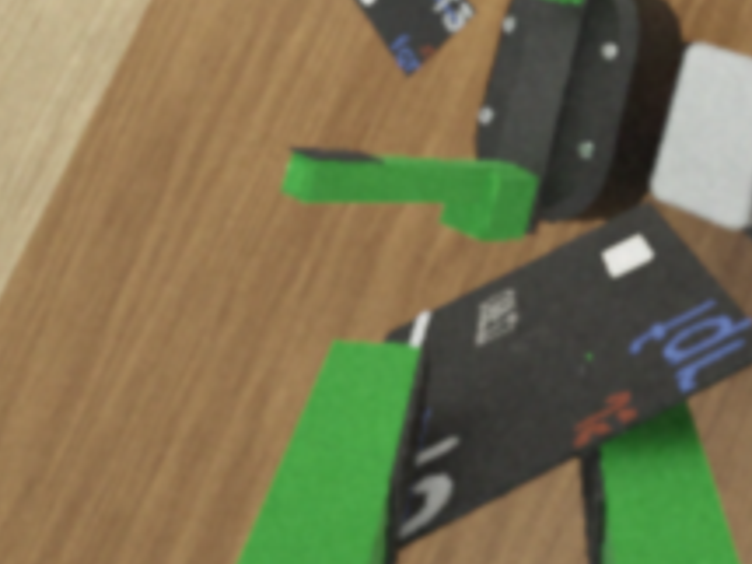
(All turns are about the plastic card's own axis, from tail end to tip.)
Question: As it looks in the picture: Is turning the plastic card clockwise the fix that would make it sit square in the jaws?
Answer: yes
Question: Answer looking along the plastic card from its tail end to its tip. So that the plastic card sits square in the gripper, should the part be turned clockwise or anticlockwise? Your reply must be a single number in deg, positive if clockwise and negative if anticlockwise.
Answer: 28
